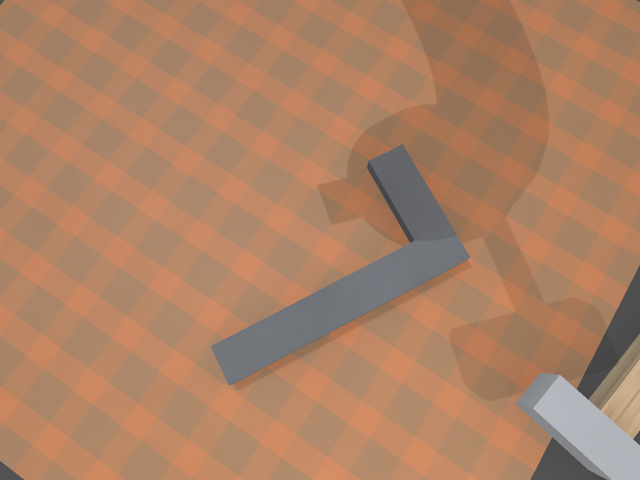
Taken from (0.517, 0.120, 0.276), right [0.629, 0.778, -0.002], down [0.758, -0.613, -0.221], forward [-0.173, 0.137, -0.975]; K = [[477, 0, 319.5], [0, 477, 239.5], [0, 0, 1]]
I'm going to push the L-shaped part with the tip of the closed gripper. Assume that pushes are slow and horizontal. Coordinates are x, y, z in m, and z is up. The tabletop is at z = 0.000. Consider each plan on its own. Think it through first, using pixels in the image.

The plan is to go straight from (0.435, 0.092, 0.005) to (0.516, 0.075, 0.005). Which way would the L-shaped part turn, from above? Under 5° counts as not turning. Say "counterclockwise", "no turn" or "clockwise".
Center of mass: (360, 272)
Path: (194, 265) to (256, 398)
Looking along the push, its line passes 0.083 m right of the center of mass.
Pushing on the right turns it counterclockwise.
Answer: counterclockwise

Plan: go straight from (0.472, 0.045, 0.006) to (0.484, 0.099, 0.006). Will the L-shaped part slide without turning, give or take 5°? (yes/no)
Center of mass: (360, 272)
Path: (163, 370) to (254, 324)
The line of the push goes through the center of mass.
That leaves almost no lever to turn it.
Answer: yes

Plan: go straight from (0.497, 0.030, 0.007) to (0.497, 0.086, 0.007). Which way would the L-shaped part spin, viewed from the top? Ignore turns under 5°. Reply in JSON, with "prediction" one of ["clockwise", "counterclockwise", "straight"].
Center of mass: (360, 272)
Path: (166, 426) to (250, 359)
Looking along the push, its line passes 0.001 m left of the center of mass.
That leaves almost no lever to turn it.
Answer: {"prediction": "straight"}
